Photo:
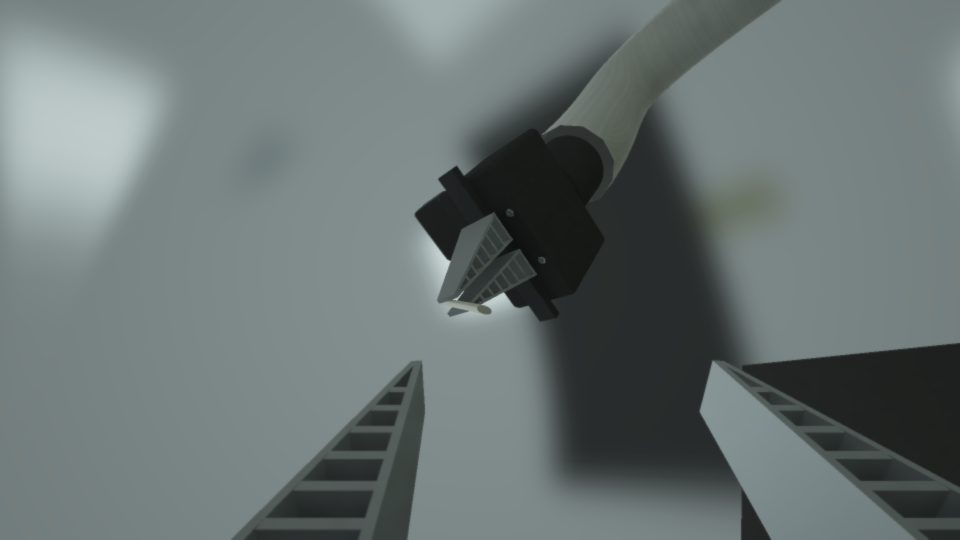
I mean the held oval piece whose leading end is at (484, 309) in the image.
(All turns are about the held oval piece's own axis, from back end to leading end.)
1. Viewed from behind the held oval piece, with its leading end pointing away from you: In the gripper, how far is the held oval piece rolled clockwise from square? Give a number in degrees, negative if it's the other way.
32.0

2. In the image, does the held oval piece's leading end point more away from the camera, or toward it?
toward

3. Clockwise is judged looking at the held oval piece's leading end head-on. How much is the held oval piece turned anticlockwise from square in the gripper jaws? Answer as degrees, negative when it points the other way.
32.0

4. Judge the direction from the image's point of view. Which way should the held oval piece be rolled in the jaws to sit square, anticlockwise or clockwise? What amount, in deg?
clockwise, 32.0°

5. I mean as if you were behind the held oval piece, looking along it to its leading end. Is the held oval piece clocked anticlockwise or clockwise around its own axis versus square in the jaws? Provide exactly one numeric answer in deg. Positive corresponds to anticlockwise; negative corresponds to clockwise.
-32.0
